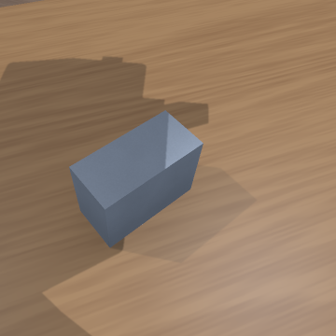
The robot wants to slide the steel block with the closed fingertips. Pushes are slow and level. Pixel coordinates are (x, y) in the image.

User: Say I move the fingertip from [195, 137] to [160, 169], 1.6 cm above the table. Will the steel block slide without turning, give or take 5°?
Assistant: Yes
